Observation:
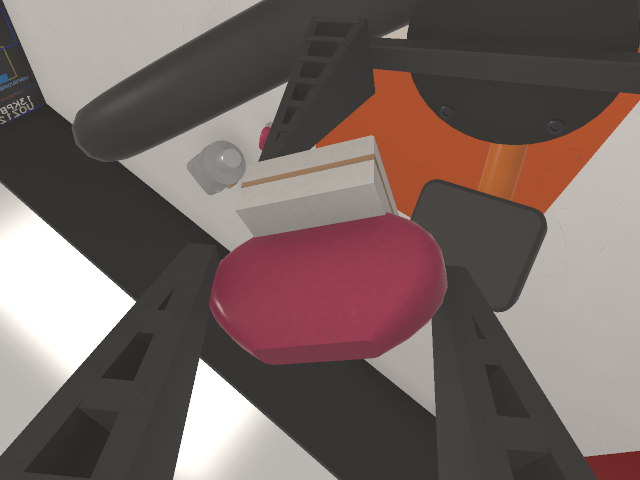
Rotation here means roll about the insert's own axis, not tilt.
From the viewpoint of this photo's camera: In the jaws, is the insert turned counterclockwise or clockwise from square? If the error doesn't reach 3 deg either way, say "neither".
counterclockwise
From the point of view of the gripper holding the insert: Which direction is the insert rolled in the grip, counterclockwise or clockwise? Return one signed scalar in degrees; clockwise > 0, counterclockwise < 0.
-22
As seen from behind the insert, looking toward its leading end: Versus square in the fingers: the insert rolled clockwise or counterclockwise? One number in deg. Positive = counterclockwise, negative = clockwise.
22
